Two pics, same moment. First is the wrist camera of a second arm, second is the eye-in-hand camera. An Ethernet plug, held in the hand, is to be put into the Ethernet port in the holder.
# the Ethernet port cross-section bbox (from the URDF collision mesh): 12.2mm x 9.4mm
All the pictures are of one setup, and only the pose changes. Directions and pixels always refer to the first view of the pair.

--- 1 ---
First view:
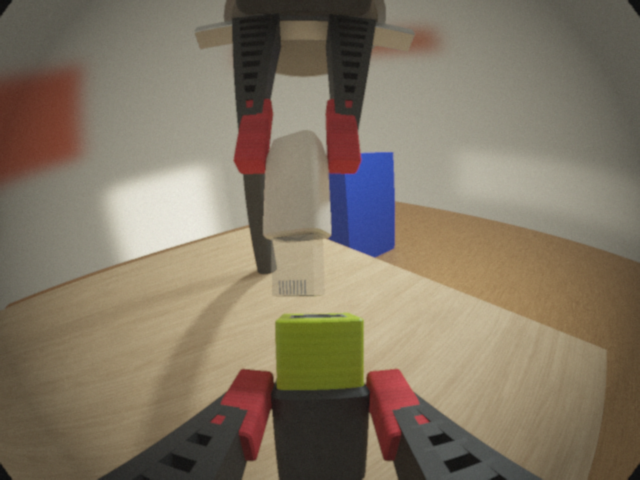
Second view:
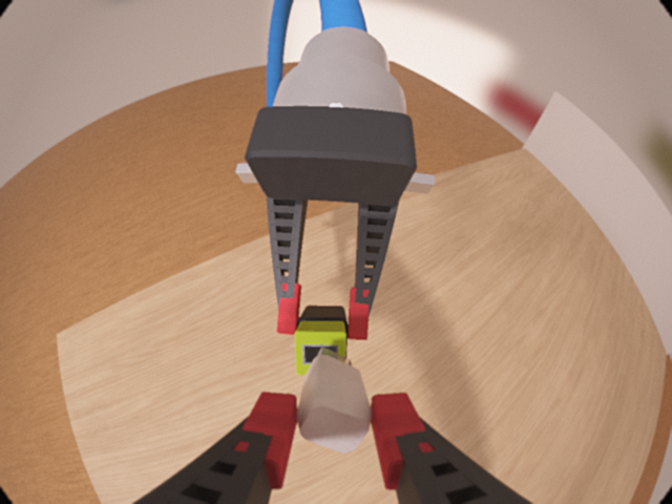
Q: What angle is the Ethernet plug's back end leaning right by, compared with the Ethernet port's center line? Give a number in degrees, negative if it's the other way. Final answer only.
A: -1.0
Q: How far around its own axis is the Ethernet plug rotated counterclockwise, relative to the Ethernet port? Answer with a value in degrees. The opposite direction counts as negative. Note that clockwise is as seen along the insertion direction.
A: -26.2
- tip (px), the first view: [298, 296]

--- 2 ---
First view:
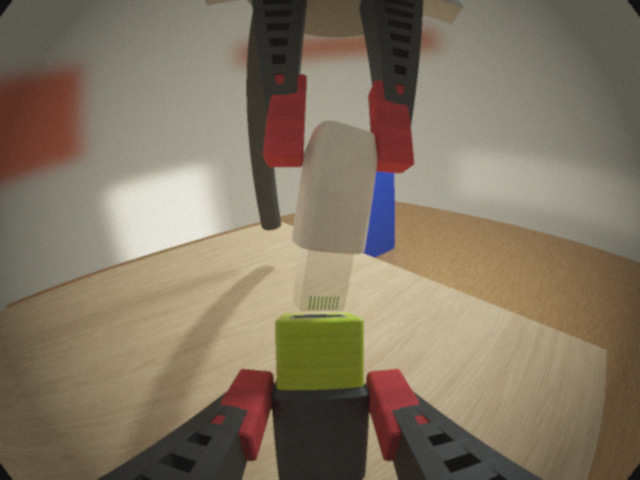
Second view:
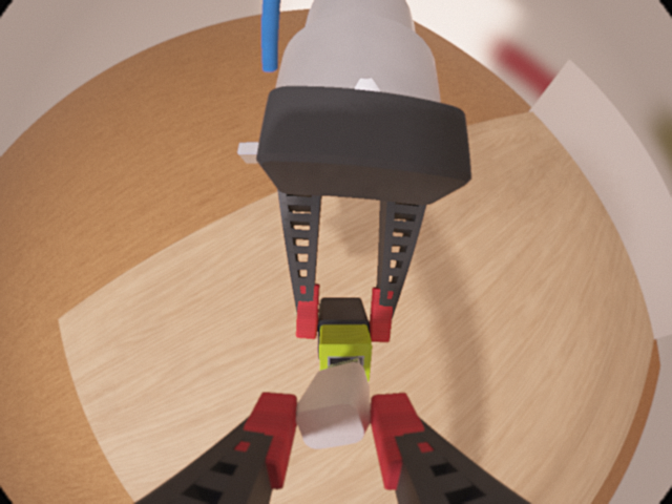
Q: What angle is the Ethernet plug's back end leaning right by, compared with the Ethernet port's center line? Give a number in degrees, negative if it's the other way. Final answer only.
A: 8.9
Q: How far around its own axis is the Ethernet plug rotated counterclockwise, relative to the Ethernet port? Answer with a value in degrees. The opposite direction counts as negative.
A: 18.0
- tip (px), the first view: [317, 306]
